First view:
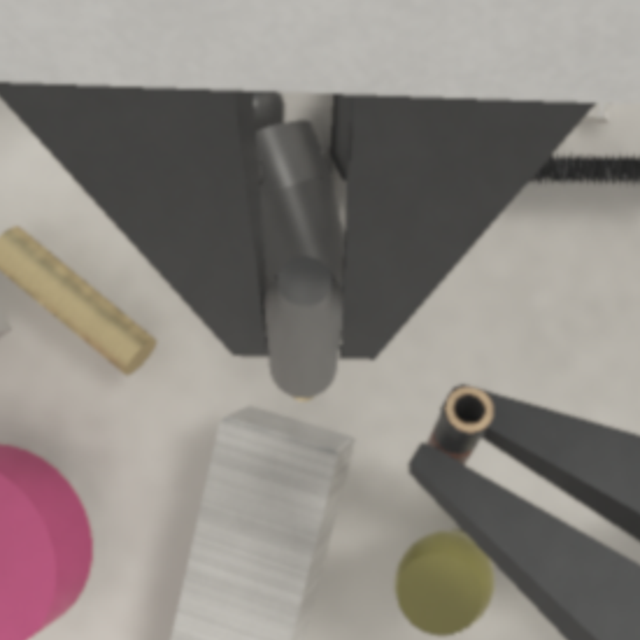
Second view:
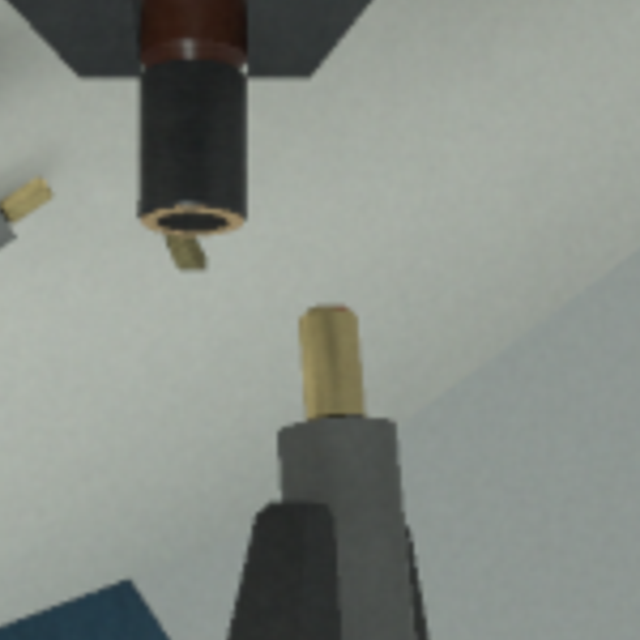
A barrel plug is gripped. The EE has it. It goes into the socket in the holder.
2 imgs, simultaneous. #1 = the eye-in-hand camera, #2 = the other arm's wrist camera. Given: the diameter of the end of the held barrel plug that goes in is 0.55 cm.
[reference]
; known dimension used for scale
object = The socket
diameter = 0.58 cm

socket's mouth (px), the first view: (469, 409)
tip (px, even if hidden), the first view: (302, 387)
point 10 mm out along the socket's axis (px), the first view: (480, 387)
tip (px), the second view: (327, 309)
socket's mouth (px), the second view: (192, 221)
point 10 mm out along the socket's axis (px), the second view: (191, 347)
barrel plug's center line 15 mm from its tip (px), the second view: (339, 472)
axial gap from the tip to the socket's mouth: 0.8 mm
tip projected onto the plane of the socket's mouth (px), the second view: (327, 301)
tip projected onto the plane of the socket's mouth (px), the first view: (302, 389)

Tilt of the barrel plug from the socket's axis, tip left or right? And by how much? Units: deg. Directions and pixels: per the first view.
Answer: 0.4 degrees right

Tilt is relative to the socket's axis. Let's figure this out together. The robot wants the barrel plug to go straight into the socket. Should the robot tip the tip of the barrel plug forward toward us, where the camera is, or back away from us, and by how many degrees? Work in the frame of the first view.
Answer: Forward toward us, 3.6 degrees.

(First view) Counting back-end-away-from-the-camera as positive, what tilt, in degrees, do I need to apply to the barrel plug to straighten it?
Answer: 3.6 degrees
